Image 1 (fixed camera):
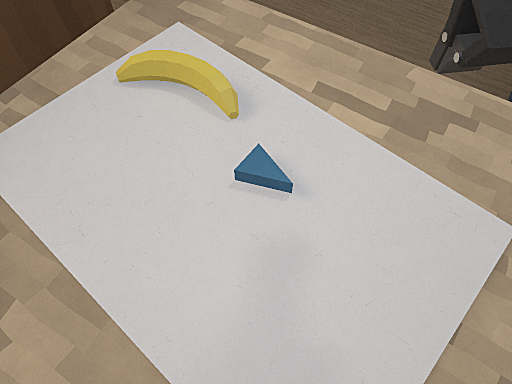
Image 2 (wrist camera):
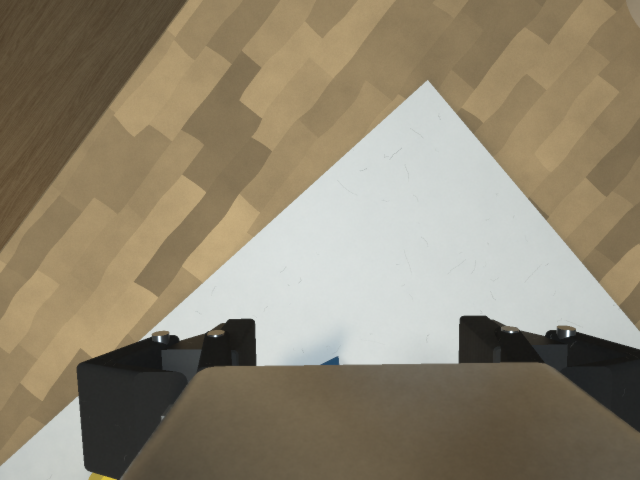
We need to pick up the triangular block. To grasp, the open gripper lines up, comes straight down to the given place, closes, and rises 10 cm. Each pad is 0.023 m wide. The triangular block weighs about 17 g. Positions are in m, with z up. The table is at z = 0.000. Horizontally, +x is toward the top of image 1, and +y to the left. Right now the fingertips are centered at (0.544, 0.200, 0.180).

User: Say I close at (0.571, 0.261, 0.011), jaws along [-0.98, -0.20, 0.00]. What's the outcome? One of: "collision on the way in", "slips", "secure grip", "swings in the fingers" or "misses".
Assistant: misses
